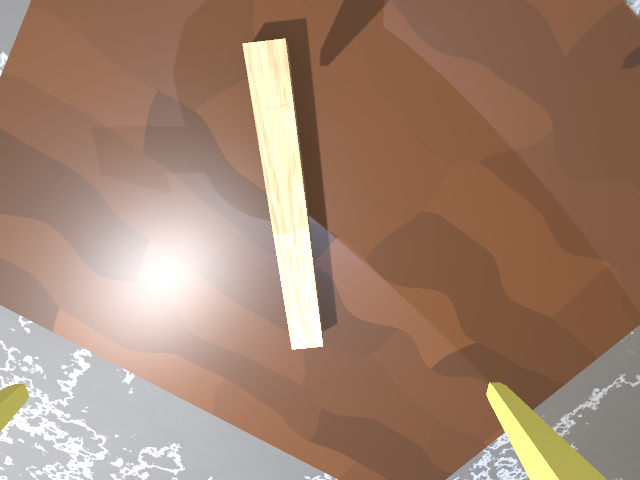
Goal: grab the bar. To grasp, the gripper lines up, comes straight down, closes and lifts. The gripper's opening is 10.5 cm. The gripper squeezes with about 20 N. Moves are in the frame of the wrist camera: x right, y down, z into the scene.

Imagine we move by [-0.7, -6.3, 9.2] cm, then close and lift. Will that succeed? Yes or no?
Yes

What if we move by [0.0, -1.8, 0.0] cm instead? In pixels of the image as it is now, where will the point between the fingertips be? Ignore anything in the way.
[259, 312]

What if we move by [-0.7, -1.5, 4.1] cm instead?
[259, 296]

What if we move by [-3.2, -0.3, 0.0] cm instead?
[118, 375]

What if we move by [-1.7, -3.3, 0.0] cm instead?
[186, 245]

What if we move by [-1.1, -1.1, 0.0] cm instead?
[213, 339]

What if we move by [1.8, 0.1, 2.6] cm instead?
[333, 357]

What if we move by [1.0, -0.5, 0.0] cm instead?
[303, 369]
